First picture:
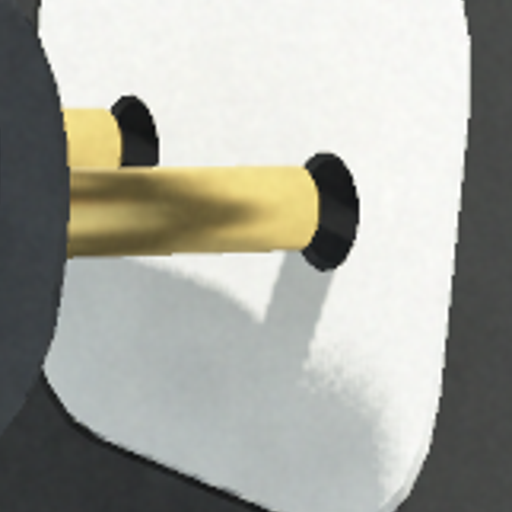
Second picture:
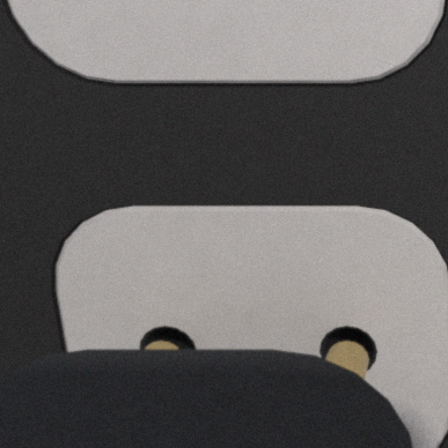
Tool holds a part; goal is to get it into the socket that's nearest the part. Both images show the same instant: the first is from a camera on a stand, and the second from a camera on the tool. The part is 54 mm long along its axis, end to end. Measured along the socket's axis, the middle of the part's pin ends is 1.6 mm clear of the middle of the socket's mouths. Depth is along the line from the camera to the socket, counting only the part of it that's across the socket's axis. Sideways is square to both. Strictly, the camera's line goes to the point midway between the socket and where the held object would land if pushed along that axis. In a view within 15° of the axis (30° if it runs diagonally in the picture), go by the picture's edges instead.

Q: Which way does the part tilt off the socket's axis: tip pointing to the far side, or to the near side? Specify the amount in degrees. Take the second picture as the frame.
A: 0°
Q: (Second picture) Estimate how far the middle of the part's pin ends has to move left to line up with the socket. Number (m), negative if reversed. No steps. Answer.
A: 0.000
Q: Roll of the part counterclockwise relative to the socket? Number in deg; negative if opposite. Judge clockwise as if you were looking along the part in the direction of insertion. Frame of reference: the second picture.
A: 0
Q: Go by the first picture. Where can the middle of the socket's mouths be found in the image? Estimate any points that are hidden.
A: (223, 180)
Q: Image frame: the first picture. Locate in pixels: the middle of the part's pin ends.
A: (201, 176)
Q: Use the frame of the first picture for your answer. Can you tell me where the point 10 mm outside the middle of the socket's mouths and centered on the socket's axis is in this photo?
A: (61, 183)
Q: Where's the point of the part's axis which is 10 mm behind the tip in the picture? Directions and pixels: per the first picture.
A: (38, 179)
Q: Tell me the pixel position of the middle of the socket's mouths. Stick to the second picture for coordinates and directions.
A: (258, 351)
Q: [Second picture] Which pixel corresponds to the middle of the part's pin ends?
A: (256, 357)
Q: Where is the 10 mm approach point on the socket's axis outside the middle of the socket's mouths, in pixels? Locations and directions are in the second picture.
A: (232, 406)
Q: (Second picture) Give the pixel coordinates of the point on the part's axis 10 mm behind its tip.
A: (229, 413)
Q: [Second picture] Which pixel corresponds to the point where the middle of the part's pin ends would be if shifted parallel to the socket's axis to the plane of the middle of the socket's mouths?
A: (260, 349)
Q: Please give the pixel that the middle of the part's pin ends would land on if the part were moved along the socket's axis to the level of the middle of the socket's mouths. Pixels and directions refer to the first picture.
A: (226, 175)
